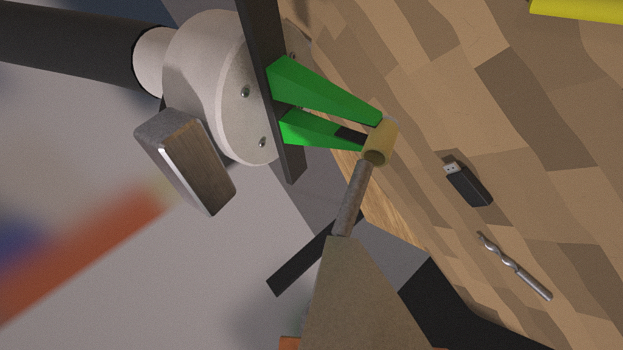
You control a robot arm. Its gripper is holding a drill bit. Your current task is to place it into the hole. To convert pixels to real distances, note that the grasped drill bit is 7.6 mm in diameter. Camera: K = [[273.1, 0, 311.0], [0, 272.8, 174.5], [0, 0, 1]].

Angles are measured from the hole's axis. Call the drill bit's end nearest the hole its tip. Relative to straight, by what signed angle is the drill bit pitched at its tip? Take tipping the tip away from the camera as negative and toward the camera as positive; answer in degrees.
+19°
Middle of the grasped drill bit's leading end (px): [366, 162]
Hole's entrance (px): [374, 158]
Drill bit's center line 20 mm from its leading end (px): [351, 204]
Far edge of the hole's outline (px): [371, 164]
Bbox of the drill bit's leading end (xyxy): [359, 158, 372, 165]
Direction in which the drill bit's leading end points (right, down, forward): [0.36, -0.89, 0.28]
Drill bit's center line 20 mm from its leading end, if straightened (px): [351, 197]
